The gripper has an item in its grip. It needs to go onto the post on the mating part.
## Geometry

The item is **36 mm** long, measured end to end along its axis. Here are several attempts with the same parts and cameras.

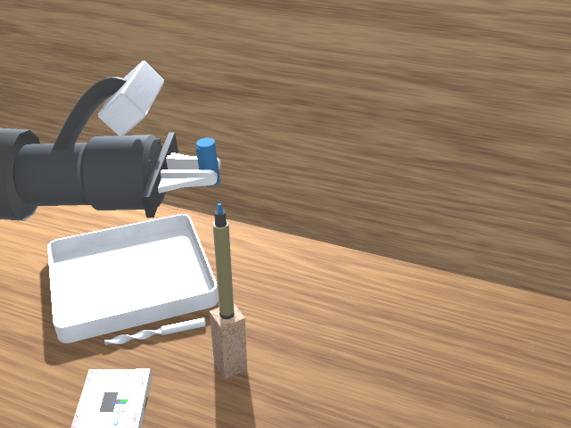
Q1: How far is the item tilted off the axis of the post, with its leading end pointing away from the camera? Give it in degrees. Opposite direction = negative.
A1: -1
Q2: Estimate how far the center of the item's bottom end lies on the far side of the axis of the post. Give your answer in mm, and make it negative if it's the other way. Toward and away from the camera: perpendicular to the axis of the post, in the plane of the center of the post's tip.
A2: -0.6
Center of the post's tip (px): [219, 204]

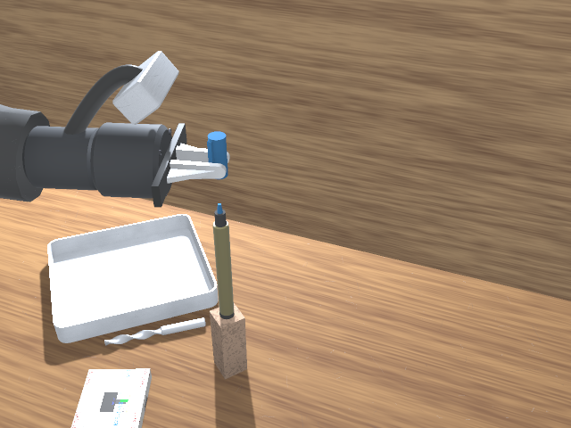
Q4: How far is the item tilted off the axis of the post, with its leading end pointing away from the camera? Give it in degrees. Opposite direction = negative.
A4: 0
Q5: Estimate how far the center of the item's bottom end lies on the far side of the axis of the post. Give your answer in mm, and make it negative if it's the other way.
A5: 4.5
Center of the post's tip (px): [219, 204]

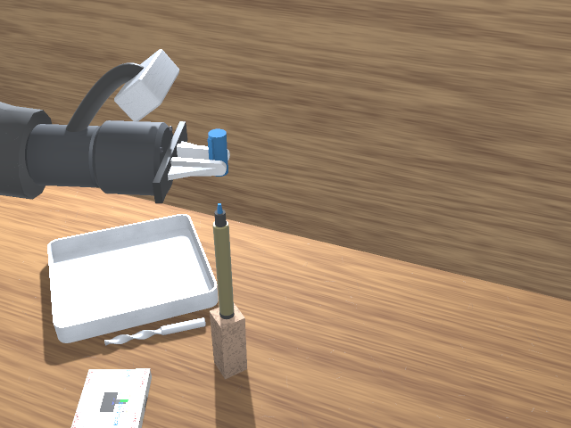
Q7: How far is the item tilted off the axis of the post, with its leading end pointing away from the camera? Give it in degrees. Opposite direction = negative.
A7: 0
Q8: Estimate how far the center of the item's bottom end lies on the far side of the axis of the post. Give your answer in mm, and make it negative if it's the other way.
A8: 9.8
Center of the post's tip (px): [219, 204]

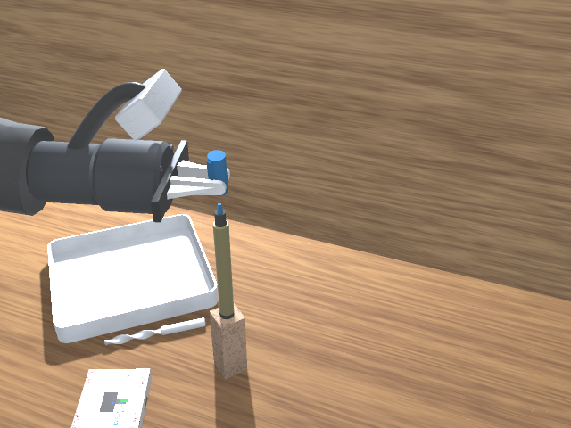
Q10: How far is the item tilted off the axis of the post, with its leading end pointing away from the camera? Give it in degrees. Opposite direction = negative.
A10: 6
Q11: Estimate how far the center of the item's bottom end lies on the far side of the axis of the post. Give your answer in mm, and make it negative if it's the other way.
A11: 1.4
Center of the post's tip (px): [219, 204]

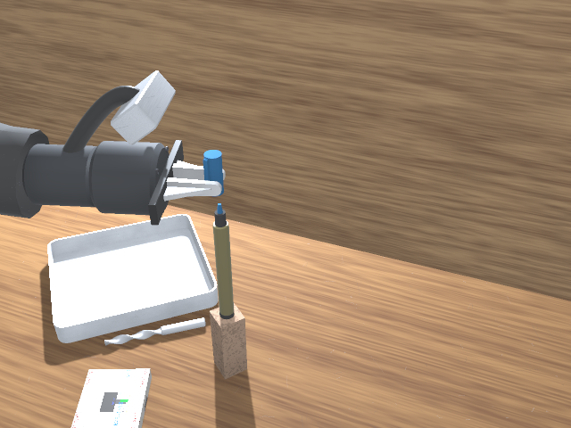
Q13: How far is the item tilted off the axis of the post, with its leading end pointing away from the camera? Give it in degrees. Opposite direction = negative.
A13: -1
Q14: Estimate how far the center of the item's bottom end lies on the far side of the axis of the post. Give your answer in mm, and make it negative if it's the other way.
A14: 4.8
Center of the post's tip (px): [219, 204]
